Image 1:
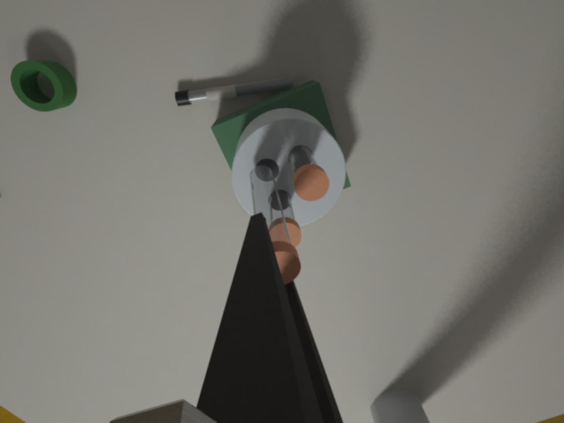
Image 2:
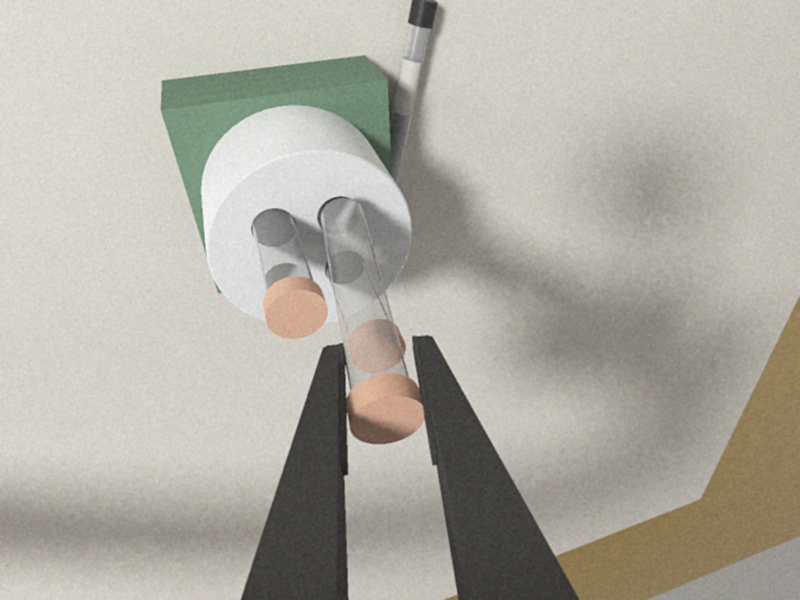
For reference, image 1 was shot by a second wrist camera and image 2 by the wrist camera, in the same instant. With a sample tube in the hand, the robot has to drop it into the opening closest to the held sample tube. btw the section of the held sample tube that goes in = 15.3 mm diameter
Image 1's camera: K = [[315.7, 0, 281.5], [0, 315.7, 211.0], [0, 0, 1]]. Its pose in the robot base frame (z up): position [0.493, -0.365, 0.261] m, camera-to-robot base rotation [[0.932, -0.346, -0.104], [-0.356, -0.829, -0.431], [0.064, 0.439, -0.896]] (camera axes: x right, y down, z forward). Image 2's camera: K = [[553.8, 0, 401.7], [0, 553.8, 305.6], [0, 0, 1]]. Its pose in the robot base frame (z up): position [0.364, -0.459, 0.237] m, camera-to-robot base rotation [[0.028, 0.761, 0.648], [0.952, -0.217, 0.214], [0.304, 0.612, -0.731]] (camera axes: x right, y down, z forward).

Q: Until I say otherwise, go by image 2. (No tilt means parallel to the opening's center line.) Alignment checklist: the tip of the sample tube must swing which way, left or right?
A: left
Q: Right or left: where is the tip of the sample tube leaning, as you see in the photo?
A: right
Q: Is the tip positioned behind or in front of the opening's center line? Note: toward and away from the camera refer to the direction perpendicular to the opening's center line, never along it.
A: In front
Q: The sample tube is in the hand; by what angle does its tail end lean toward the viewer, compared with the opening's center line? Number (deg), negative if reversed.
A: 0
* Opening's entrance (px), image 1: [267, 170]
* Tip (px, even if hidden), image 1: [261, 175]
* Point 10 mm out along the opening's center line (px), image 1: [267, 175]
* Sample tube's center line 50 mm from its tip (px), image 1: [268, 216]
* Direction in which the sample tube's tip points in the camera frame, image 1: [-0.13, -0.52, 0.85]
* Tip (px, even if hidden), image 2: [342, 215]
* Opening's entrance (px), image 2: [338, 215]
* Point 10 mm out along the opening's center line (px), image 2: [344, 229]
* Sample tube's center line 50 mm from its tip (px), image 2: [362, 307]
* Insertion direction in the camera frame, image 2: [-0.30, -0.61, 0.73]
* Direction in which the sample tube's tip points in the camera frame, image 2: [-0.20, -0.66, 0.73]
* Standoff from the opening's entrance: 6.8 mm
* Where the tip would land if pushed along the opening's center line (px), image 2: [338, 206]
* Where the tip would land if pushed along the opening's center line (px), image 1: [261, 172]
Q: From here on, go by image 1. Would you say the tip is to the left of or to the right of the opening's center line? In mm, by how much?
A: Left, 3.9 mm
